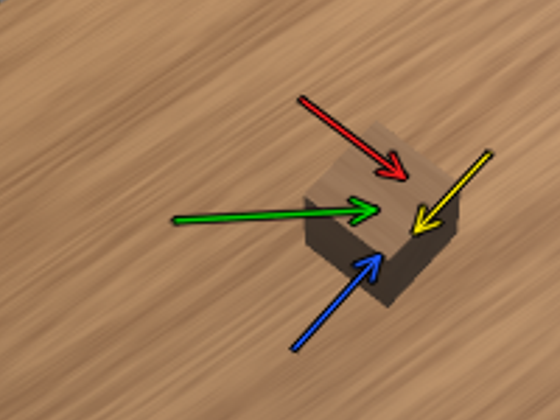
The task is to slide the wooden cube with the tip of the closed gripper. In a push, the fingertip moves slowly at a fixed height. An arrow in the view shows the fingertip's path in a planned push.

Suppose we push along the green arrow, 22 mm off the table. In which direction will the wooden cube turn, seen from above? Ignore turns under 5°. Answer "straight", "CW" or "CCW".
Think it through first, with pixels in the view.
The push goes from (175, 220) to (374, 210).
In the view, it goes mostly right.
The center of mass is at (381, 214). Projected to the push's height, it's at (381, 209).
The push's line passes through the center of mass.
Pushing right, through the center of mass, slides it with almost no turn.
Answer: straight
